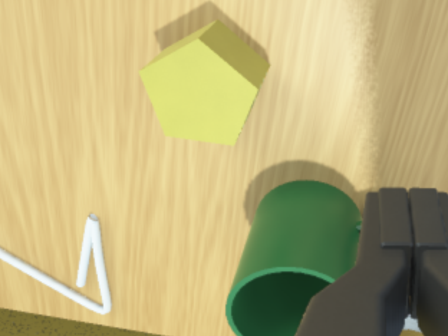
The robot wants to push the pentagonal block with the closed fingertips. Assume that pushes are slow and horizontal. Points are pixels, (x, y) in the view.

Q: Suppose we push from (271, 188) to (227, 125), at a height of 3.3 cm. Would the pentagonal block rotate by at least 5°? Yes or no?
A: No
